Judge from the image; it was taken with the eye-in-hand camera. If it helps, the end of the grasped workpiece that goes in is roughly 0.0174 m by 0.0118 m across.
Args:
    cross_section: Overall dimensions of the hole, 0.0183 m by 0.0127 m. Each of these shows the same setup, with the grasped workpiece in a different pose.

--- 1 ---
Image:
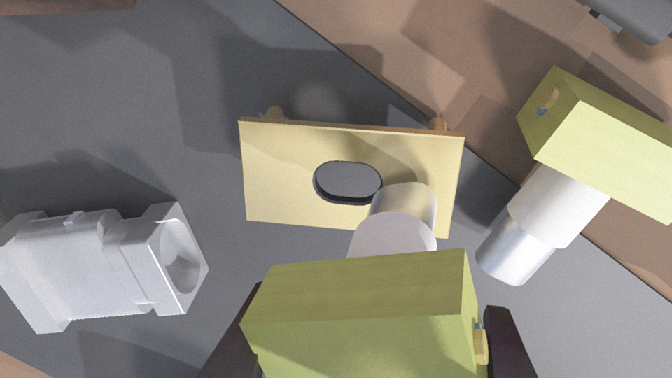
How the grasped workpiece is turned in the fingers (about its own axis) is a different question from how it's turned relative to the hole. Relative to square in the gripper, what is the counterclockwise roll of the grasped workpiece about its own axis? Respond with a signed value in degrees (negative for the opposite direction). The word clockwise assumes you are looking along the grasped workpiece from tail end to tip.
19
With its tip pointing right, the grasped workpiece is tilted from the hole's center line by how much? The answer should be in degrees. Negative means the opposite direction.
7
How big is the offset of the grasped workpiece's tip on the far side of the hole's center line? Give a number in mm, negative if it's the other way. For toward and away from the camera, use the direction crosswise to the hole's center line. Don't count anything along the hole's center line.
1.5
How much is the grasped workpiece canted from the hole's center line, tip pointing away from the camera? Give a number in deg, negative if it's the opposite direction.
-1

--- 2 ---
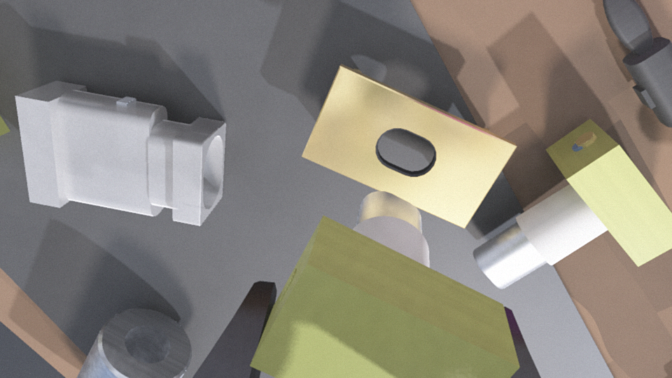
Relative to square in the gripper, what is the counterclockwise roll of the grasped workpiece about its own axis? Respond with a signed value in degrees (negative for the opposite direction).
-24
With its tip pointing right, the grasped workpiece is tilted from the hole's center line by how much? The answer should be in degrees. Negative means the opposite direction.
0
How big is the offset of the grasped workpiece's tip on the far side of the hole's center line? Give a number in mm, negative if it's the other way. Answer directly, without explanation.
7.7
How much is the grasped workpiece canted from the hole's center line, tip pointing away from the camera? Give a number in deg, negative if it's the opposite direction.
0

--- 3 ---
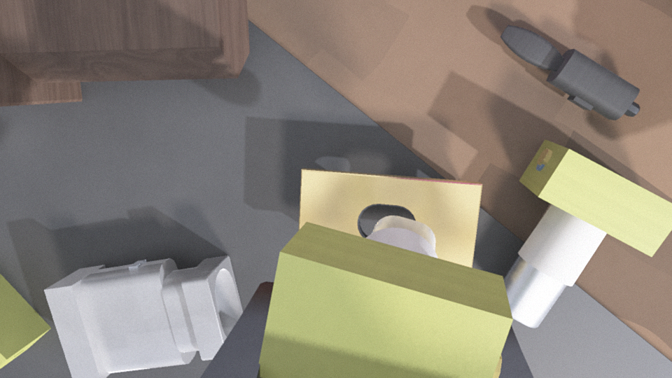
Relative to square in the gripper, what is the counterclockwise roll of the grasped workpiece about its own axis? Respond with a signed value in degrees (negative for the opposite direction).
-9
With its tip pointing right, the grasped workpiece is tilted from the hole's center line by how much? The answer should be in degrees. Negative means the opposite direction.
6
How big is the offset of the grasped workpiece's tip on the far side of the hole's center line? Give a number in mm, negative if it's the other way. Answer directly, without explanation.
-4.3
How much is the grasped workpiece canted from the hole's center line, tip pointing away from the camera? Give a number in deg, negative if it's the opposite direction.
-2

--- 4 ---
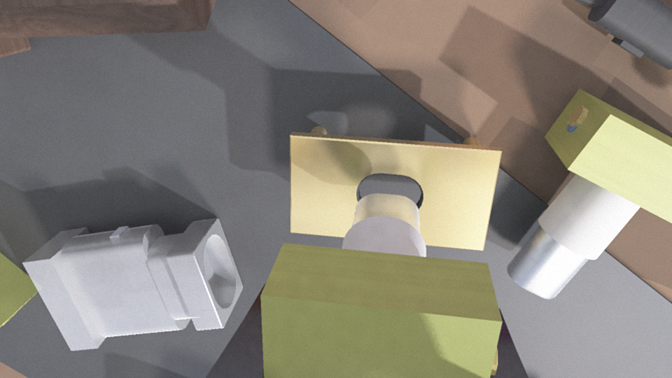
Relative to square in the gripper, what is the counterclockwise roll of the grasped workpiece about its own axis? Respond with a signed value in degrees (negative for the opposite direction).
0
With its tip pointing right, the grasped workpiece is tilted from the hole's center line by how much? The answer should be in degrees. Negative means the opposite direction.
0
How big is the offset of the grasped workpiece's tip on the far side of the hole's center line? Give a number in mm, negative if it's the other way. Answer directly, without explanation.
0.0
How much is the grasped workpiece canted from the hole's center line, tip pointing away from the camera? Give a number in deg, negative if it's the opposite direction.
0

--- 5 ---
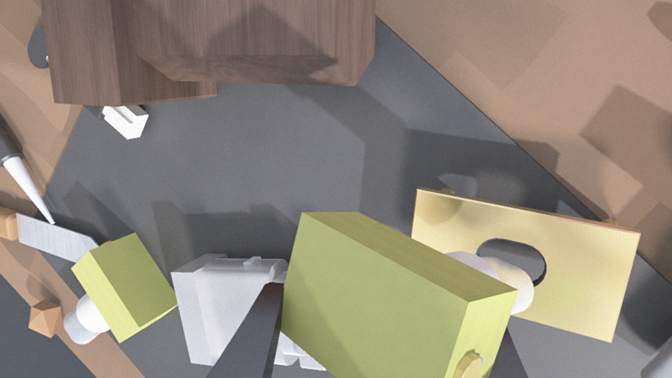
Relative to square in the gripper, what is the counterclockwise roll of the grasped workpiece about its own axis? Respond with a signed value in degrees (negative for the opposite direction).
-13
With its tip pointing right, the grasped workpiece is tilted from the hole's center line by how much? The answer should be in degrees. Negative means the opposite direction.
22
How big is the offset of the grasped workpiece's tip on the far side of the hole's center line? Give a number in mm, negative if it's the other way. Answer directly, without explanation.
-0.3
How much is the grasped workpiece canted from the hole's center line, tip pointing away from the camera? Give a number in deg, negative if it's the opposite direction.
8

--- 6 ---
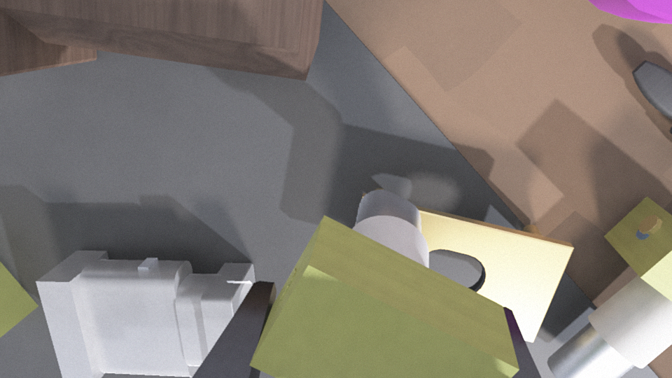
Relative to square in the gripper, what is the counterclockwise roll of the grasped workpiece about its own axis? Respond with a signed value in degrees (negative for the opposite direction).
-25
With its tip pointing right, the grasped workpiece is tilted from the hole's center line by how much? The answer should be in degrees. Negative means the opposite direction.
1
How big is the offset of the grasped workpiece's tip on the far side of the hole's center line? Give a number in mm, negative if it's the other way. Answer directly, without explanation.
-20.6
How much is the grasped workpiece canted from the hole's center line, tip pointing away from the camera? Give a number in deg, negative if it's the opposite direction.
-6

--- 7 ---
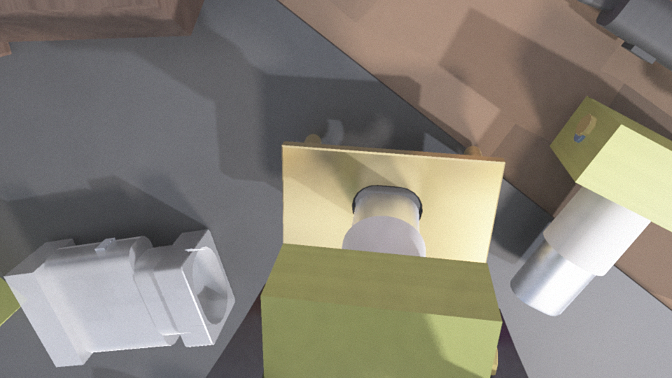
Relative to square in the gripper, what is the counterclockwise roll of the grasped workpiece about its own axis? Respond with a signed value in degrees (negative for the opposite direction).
0
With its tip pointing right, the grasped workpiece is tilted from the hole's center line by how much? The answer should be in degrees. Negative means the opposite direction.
0
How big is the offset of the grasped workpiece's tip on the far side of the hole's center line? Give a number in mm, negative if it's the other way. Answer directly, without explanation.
0.0
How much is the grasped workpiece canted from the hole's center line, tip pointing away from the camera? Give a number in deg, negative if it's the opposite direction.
0
